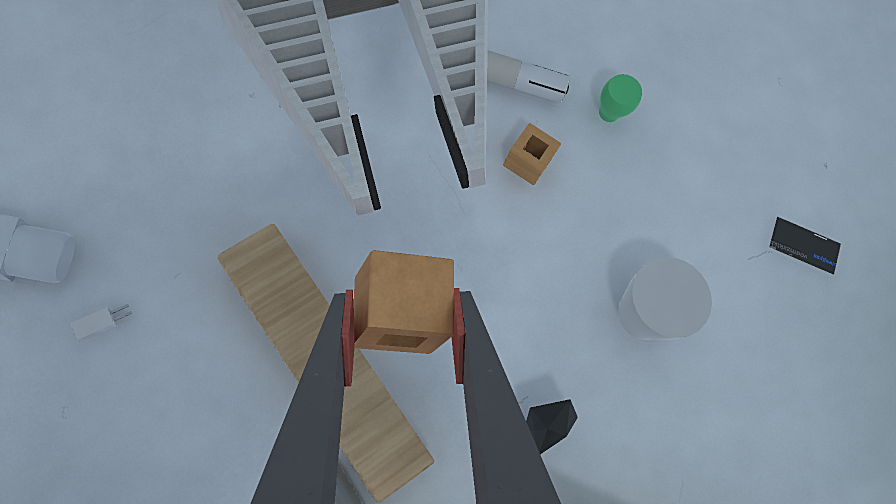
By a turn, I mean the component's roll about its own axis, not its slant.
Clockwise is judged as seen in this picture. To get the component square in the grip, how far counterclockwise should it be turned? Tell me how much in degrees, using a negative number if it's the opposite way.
15
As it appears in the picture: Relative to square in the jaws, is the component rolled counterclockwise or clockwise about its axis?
clockwise
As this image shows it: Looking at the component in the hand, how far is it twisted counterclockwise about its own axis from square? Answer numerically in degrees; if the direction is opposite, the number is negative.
-15
